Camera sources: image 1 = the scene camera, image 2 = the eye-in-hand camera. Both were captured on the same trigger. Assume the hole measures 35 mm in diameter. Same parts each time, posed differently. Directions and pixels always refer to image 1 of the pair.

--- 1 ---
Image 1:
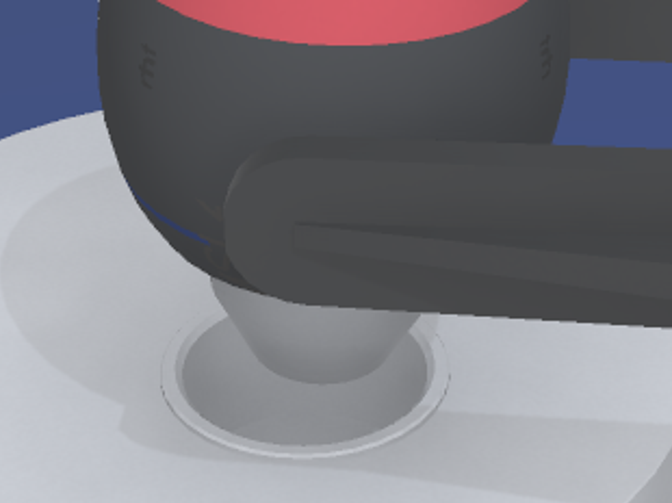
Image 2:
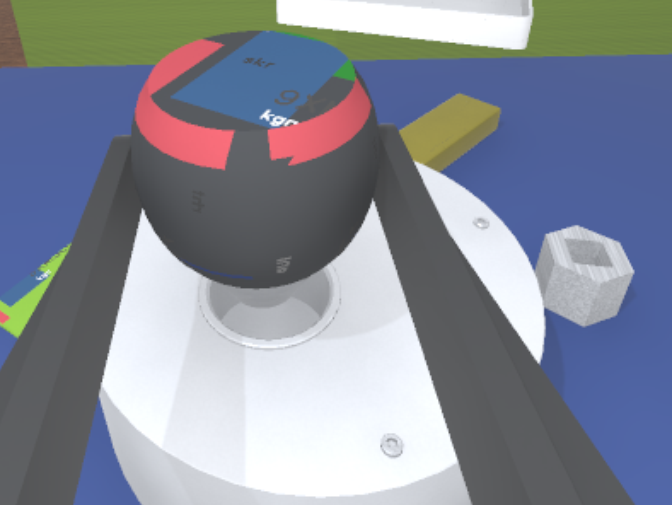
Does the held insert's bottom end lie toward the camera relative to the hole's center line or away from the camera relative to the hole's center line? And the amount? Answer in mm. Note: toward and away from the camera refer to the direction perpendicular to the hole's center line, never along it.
2 mm toward
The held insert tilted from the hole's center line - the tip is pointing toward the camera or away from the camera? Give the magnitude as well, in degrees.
1.0° away
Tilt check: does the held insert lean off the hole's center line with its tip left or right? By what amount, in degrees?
2.3° left
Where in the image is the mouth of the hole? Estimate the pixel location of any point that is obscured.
[304, 363]

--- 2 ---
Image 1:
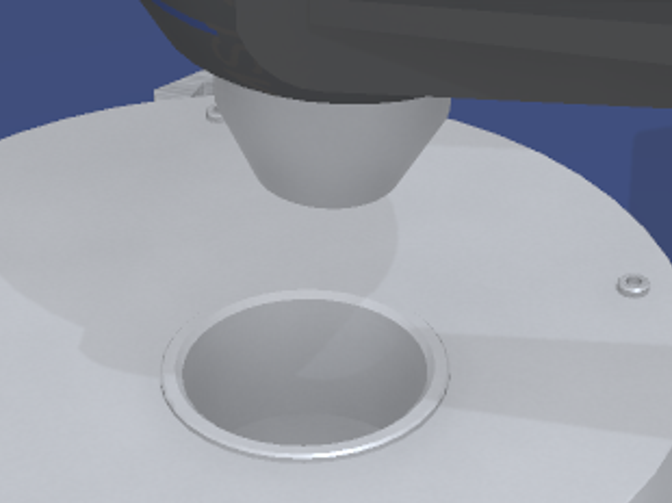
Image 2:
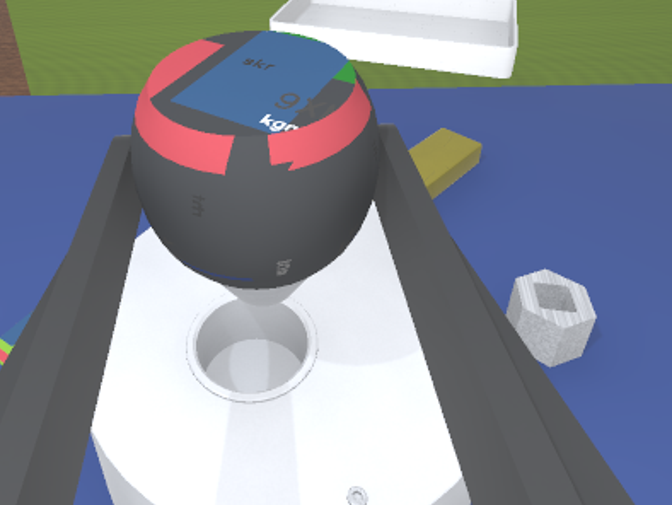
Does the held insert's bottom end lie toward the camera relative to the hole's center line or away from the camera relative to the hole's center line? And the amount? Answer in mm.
4 mm away
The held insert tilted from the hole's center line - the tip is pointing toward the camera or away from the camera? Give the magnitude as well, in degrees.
1.3° away
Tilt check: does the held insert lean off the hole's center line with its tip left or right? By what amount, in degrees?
3.7° left
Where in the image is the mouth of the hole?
[304, 363]

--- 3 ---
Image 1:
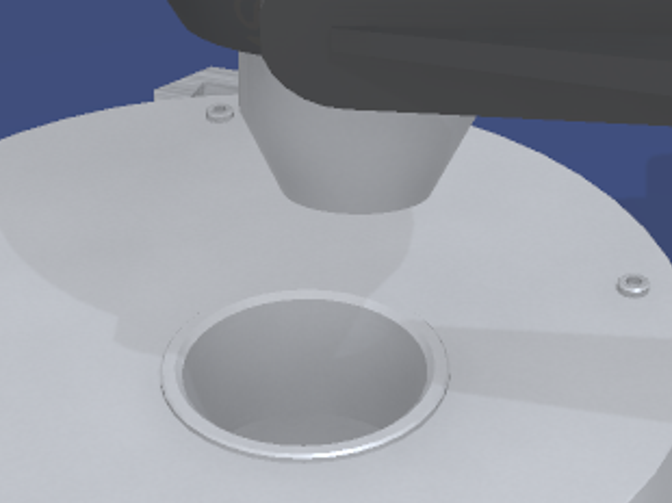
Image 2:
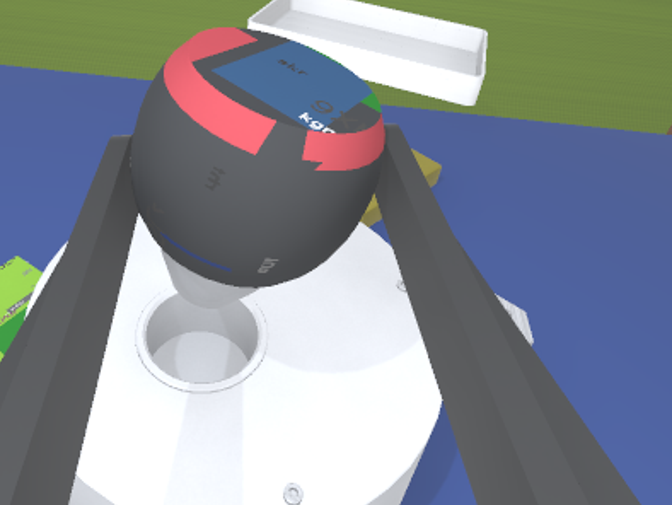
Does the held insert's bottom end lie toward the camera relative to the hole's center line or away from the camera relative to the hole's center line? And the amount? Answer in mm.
1 mm toward
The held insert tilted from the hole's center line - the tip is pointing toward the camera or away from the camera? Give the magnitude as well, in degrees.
12.1° toward
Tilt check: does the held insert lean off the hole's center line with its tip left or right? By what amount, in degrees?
1.3° left
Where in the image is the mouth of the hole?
[304, 363]

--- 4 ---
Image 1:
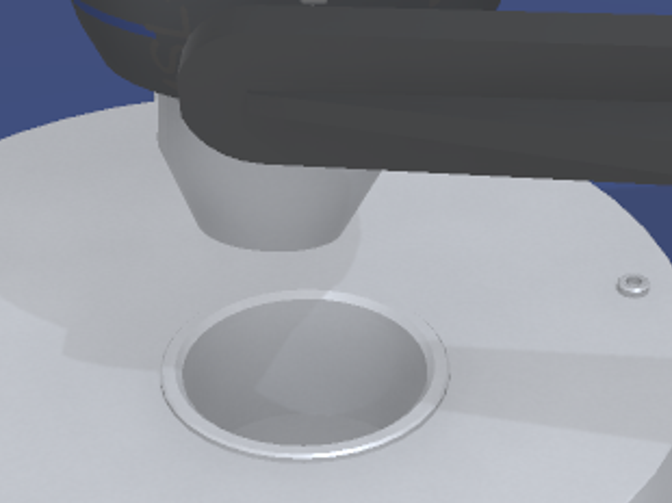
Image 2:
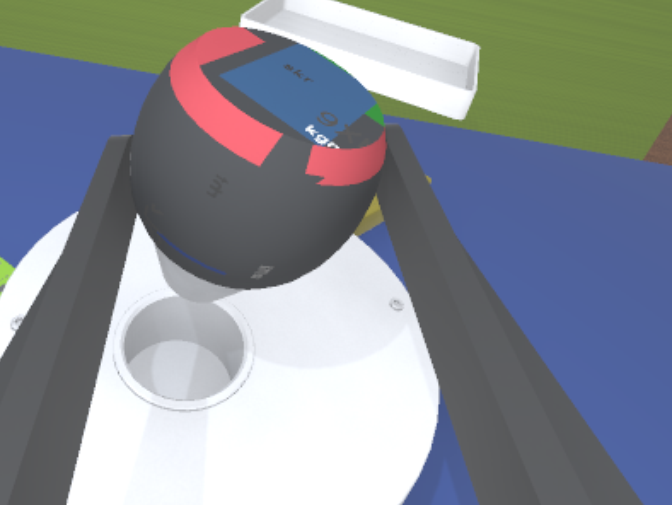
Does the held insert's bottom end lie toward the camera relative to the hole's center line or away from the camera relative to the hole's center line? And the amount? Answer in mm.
0 mm
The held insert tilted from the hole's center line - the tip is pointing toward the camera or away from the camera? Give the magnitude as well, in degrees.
11.0° toward
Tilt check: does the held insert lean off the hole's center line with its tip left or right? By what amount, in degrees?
4.3° left
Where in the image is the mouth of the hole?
[304, 363]

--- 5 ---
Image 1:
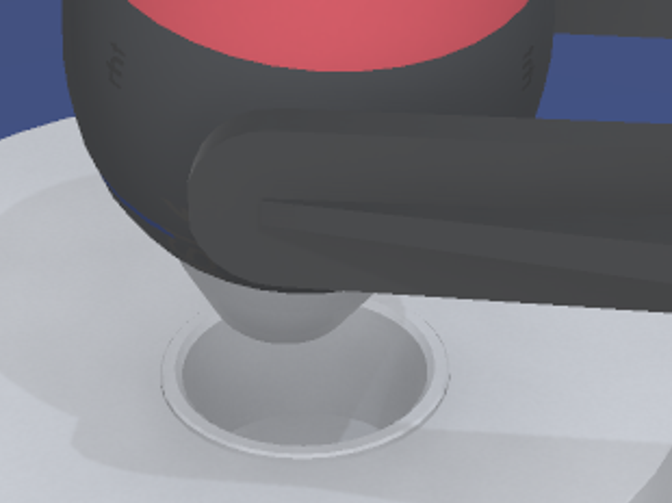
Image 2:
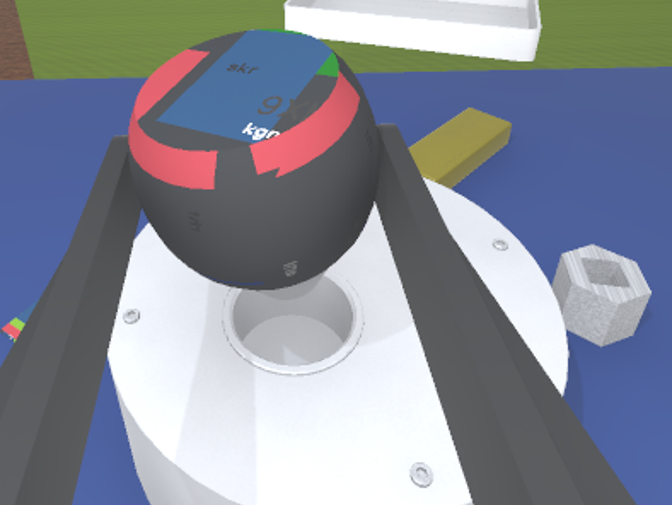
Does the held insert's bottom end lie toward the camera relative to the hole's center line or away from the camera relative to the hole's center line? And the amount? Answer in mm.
0 mm
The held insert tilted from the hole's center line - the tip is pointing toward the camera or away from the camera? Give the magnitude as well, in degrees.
11.2° away
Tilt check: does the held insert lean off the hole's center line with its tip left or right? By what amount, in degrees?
5.2° left
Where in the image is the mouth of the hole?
[304, 363]

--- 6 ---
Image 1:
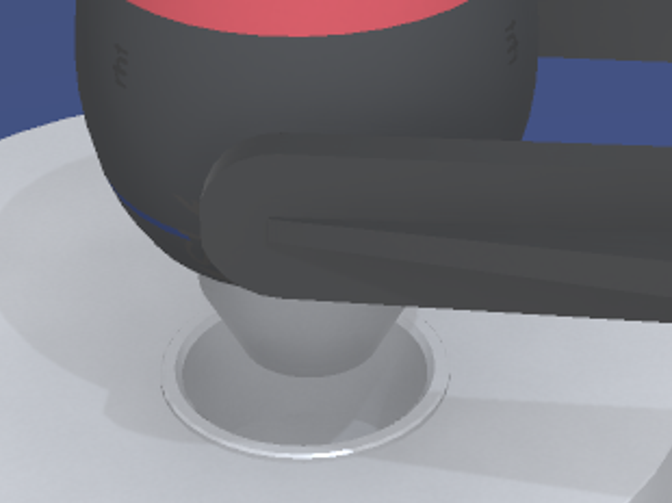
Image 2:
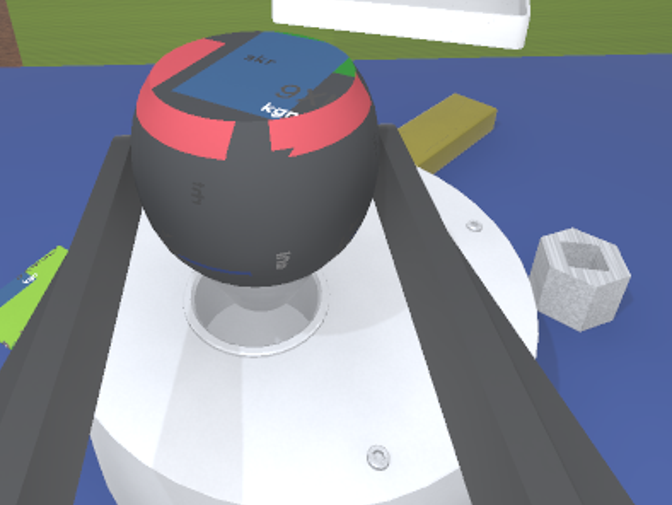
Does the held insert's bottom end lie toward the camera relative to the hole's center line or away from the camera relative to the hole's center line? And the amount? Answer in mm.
1 mm away
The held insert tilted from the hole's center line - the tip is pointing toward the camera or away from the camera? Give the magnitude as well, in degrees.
0.0°
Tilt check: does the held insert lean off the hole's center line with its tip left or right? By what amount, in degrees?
0.0°
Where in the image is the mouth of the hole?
[304, 363]
